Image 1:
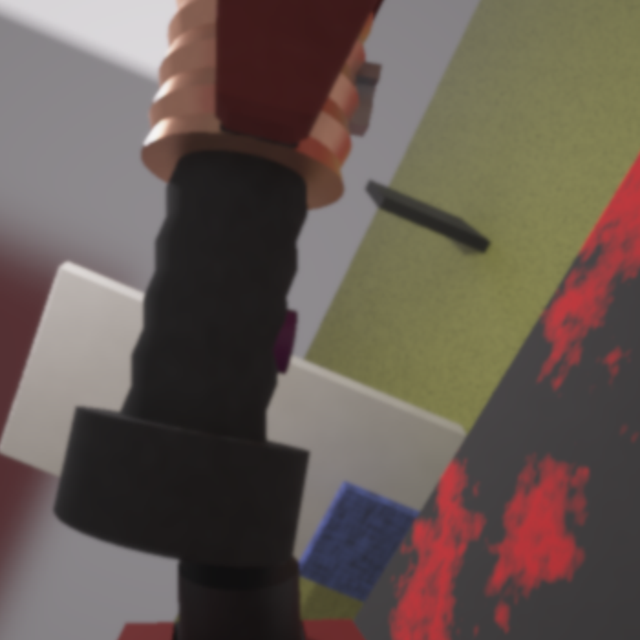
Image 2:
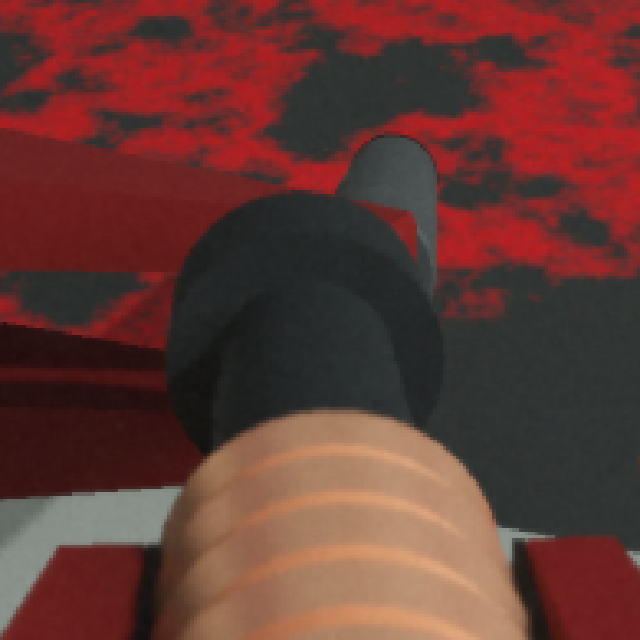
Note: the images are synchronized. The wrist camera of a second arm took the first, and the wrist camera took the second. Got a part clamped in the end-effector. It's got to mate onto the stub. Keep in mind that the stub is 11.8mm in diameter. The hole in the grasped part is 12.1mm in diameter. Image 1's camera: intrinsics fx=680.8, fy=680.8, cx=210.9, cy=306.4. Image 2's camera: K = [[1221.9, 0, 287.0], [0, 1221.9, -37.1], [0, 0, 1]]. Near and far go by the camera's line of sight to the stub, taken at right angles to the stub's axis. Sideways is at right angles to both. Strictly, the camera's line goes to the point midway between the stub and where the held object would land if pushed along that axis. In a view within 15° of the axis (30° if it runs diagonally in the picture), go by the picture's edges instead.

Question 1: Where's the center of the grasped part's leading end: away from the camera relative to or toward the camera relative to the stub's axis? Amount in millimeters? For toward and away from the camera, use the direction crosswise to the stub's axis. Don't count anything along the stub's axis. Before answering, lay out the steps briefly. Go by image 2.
Image 2: leading end at (299, 311), stub at (339, 372)
Image 1: leading end at (172, 532), stub at (237, 550)
Let g be the gap along the axis, d the offset away from image 2's camera, and s the offset to the right in image 2
s ≈ -5.1 mm
In image 2 it looks -3.8 mm out along the axis: 0.28 g + 0.96 d + 0.08 s = -3.8
In image 1 it looks 1.6 mm out along the axis: 0.94 g - 0.11 d + 0.33 s = 1.6
Solving: g = 3.0 mm, d = -4.4 mm
=> toward, 4.4 mm
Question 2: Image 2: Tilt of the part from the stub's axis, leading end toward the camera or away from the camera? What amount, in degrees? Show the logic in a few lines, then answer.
Leading end at (299, 311)
30 mm back along its center line: (323, 524)
If it were straight, that would be at (244, 425)
The difference has a component of 67.1 px away from the camera
At about 16.05 px/mm, that's 67.1 / 16.05 = 4.2 mm
Its back end leans asin(4.2 / 30) = 8° that way, so its leading end points toward the camera
=> toward, 8°
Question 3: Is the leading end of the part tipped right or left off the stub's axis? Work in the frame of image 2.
left
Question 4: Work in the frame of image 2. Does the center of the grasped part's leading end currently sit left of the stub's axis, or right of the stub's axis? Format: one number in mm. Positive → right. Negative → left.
-5.1
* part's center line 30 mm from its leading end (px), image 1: (233, 220)
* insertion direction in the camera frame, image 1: [0.02, 1.00, 0.01]
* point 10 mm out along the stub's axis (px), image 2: (329, 408)
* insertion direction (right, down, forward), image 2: [0.12, 0.04, 0.99]
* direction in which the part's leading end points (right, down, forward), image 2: [-0.04, -0.16, 0.99]
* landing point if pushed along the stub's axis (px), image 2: (302, 303)
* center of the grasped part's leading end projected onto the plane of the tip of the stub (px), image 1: (173, 564)
